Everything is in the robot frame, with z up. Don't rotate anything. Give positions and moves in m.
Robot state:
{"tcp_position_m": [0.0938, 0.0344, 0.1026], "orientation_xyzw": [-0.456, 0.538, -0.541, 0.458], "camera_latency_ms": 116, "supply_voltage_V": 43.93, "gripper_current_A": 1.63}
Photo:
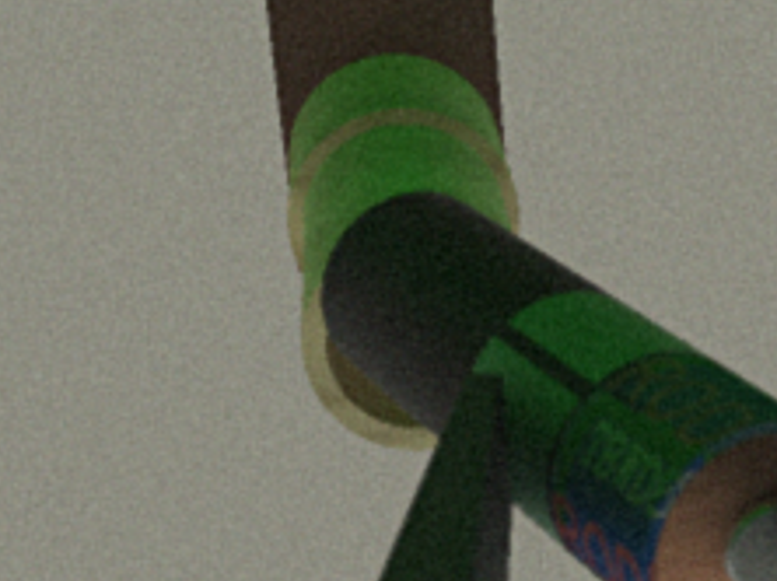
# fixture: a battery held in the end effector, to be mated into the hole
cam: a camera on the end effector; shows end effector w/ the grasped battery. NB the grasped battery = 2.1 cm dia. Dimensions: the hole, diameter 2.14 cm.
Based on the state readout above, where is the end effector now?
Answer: [0.0938, 0.0344, 0.1026]

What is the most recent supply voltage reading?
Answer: 43.93 V
